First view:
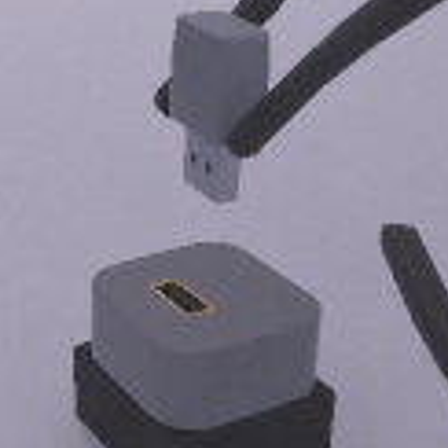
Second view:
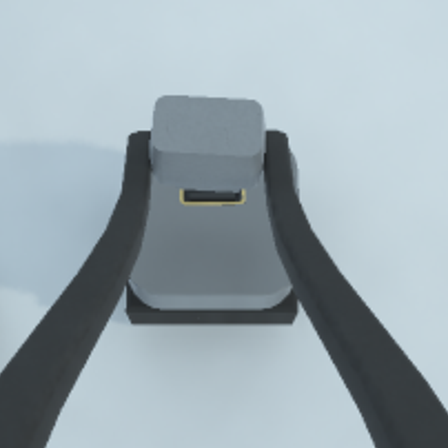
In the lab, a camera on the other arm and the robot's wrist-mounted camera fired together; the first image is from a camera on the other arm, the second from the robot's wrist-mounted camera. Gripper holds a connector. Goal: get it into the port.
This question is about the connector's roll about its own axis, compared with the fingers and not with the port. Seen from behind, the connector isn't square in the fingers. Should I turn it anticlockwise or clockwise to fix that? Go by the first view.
anticlockwise
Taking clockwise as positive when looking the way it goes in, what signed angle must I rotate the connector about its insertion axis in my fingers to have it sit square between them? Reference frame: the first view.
-4°
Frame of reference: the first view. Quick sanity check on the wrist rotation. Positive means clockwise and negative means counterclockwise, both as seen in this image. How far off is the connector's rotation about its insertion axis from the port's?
4°
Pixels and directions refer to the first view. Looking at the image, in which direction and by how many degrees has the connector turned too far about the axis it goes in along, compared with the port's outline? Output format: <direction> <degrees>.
clockwise 4
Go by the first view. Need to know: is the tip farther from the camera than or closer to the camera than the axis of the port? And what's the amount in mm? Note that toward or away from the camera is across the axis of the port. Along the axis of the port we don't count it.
farther, 1.7 mm
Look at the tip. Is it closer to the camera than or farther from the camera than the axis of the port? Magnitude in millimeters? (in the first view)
farther, 1.7 mm
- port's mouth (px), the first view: (181, 297)
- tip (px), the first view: (209, 190)
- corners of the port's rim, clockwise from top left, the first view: (153, 286), (174, 280), (211, 309), (188, 315)
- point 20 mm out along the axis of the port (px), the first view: (185, 200)
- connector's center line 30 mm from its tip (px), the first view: (222, 25)
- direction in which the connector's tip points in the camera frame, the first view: [0.00, 0.90, 0.44]
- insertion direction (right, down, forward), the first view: [0.03, 0.89, 0.46]
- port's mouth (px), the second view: (212, 190)
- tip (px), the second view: (207, 179)
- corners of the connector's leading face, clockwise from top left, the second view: (176, 166), (240, 169), (239, 193), (174, 189)
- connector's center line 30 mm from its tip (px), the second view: (207, 125)
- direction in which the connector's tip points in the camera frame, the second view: [0.03, 0.31, 0.95]
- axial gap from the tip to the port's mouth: 21.4 mm
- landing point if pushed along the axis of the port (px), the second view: (208, 211)
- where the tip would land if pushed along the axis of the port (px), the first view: (204, 294)
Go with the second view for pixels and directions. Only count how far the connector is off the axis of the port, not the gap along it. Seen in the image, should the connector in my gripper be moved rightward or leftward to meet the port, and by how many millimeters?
Rightward, 0.9 mm
